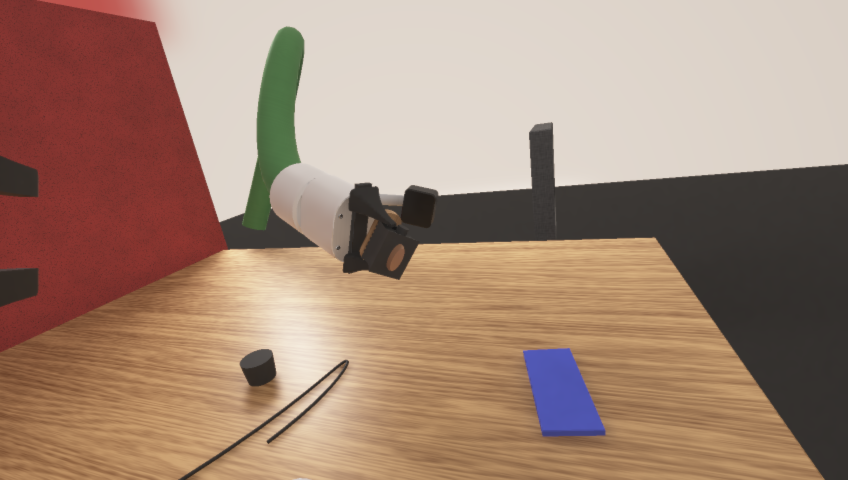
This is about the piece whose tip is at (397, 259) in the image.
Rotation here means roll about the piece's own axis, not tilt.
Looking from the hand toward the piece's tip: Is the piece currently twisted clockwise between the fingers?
no
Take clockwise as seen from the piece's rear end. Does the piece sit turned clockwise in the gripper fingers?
no
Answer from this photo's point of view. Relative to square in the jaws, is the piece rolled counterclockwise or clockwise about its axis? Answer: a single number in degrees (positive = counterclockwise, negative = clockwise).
-20.0
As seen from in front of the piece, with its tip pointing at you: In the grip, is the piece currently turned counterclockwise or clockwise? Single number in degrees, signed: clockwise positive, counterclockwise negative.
20.0
